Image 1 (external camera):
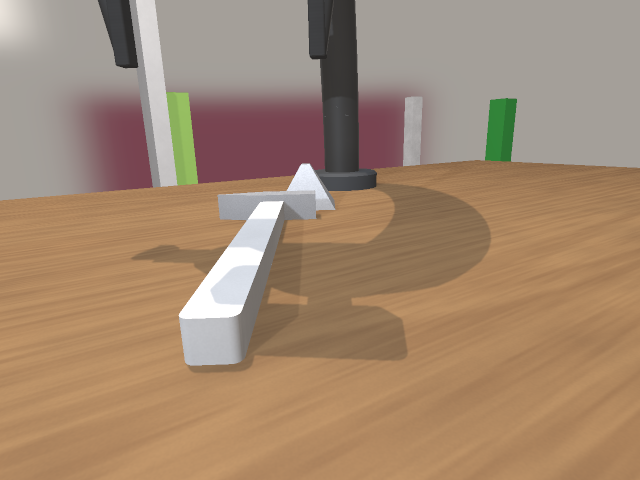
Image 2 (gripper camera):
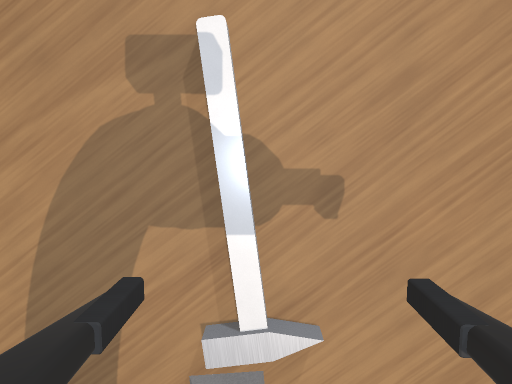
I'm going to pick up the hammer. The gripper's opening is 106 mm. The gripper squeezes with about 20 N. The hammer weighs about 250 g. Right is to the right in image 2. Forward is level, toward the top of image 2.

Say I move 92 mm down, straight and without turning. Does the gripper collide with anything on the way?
No

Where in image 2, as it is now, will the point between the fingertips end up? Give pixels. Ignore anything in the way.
(270, 237)

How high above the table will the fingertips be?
17 mm

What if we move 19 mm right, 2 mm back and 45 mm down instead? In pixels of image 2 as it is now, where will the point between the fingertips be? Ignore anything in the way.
(308, 262)

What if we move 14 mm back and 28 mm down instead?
(272, 296)

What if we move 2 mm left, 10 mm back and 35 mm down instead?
(268, 282)
